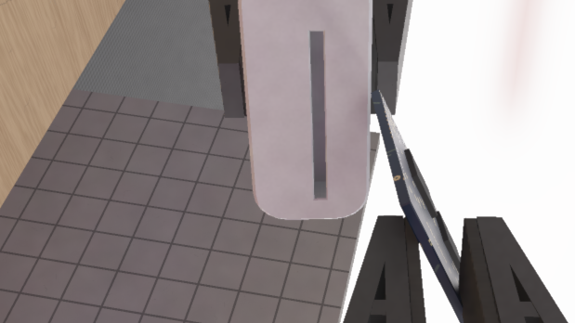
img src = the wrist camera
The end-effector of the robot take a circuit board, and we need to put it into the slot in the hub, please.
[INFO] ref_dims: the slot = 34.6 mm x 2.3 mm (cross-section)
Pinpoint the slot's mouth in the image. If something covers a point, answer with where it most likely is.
(318, 120)

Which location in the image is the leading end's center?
(411, 165)

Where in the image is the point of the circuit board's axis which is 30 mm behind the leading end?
(441, 264)

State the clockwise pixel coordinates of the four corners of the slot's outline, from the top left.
(309, 31), (323, 31), (326, 198), (314, 199)

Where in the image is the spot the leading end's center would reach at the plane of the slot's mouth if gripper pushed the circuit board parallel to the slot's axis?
(409, 156)

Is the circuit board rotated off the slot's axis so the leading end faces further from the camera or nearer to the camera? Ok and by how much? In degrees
further, 2.7 degrees

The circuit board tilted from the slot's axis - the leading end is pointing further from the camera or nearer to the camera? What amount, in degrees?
further, 2.7 degrees

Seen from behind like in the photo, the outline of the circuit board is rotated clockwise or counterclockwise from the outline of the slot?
counterclockwise

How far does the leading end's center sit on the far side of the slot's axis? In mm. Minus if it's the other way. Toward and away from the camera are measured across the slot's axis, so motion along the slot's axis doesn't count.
10

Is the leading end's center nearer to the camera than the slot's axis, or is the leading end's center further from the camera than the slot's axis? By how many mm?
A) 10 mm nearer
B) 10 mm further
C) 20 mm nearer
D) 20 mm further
B

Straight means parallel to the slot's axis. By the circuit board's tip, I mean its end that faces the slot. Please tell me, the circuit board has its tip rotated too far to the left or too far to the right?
Too far to the left.

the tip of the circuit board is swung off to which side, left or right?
left

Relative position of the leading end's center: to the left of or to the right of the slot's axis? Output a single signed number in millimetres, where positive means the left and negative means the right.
-16

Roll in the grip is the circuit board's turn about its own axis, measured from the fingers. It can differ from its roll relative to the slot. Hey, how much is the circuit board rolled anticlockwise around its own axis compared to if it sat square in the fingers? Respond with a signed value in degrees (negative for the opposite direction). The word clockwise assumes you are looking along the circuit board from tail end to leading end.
24.4
